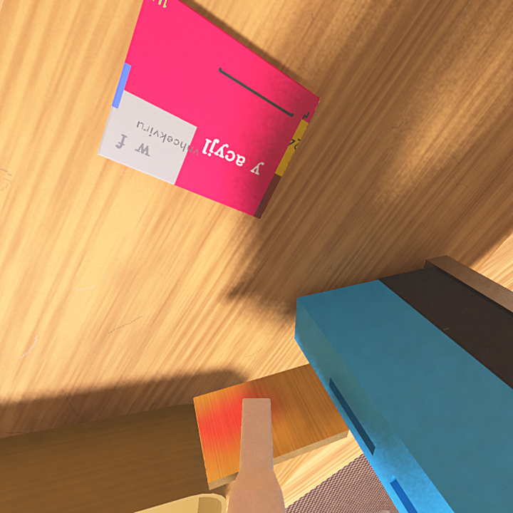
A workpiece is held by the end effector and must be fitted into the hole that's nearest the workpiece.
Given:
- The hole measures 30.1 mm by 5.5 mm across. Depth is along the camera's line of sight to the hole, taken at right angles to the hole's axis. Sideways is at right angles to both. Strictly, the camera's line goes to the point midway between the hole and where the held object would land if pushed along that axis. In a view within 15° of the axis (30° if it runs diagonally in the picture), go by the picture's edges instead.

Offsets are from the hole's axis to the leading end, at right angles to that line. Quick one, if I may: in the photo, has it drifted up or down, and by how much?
Up, 7.6 mm
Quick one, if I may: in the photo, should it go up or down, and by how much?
Down, 7.6 mm
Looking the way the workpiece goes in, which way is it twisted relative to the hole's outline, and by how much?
Clockwise, 3°
